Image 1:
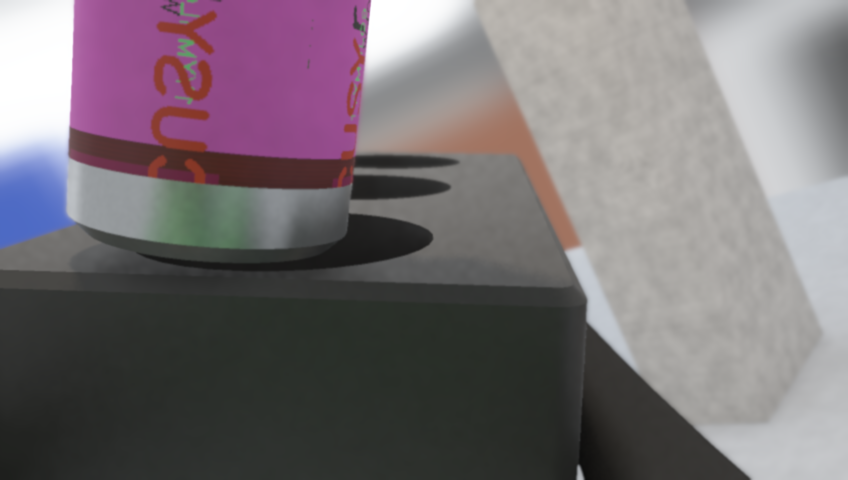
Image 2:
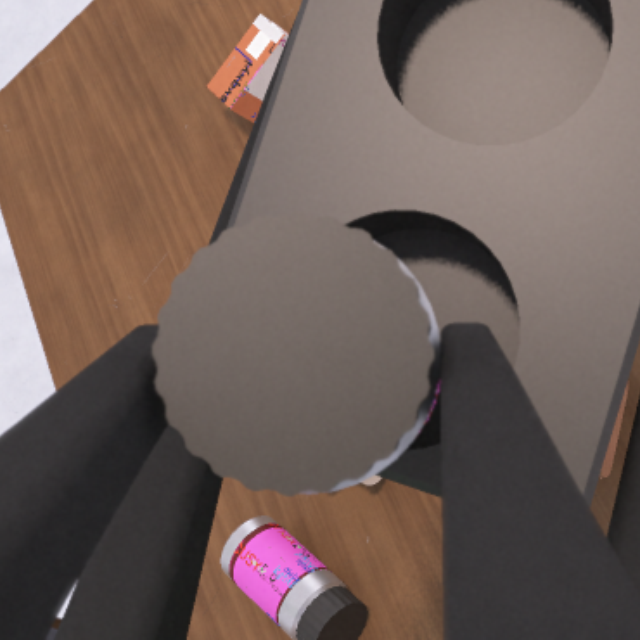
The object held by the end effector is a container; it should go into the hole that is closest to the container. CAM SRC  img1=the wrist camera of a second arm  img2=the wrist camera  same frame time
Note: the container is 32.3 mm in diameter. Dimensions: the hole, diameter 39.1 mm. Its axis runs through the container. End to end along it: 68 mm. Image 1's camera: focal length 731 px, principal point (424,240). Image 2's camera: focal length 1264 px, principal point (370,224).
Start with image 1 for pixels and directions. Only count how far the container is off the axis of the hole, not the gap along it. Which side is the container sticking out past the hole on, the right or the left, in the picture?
left
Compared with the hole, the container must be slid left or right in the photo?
Right
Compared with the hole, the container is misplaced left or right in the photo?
Left
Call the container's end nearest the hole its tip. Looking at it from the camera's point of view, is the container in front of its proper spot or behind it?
front
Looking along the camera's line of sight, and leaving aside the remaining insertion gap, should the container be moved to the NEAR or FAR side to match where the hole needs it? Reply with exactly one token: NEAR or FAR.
FAR
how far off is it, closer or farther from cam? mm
closer, 6 mm
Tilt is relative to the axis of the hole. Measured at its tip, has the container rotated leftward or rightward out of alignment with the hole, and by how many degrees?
Leftward, 6.7°
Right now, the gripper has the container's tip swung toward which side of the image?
Left
